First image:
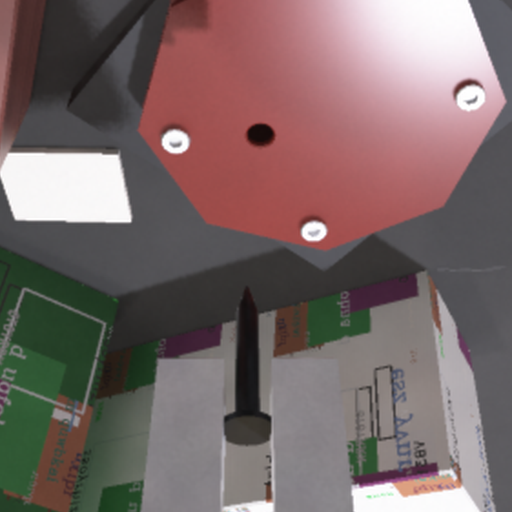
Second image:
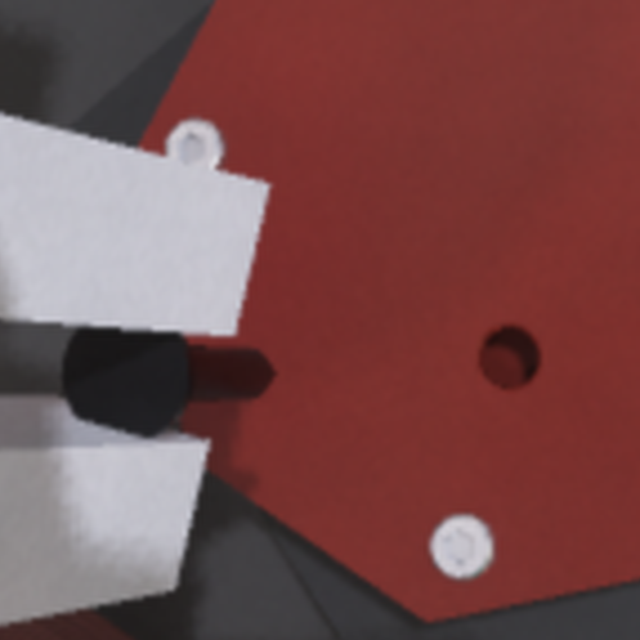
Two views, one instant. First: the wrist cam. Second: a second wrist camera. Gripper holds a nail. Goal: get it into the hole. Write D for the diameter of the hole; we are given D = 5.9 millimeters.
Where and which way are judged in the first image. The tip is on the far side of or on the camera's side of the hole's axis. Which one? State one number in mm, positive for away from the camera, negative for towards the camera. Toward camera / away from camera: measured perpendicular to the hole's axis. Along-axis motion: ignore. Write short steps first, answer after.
The first image: tip at (247, 287), hole at (260, 135)
The second image: tip at (273, 373), hole at (507, 357)
Let g be the gap along the axis, d the offset away from the first image's camera, and s the offset to the right in the first image
s ≈ -2.8 mm
In the first image it looks 25.1 mm out along the axis: 0.57 g + 0.82 d + 0.01 s = 25.1
In the second image it looks 16.5 mm out along the axis: 0.29 g - 0.94 d - 0.15 s = 16.5
Solving: g = 47.6 mm, d = -2.4 mm
So: -2.4

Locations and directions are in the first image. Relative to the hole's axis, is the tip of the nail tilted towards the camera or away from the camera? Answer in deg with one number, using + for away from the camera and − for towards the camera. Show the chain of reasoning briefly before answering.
If it were straight, the nail would be seen about 46° from end-on
It's seen about 50° from end-on
Its back end leans 50 - 46 = 4° away from the camera, so its tip points towards the camera
So: -4

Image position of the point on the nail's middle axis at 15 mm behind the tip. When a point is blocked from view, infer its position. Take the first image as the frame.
(247, 363)

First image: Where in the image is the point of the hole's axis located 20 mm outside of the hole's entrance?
(261, 194)

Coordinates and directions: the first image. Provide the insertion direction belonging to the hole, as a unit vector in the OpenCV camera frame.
[0.00, -0.62, 0.78]

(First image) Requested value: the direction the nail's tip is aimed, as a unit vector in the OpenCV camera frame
[0.00, -0.68, 0.73]

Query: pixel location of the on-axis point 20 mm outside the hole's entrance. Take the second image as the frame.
(438, 352)

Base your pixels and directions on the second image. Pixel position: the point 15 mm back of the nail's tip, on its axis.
(195, 374)

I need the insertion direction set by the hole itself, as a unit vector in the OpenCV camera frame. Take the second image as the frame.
[0.37, 0.00, 0.93]

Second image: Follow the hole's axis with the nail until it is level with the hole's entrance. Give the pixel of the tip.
(476, 380)

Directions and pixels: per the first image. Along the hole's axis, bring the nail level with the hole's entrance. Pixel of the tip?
(247, 126)
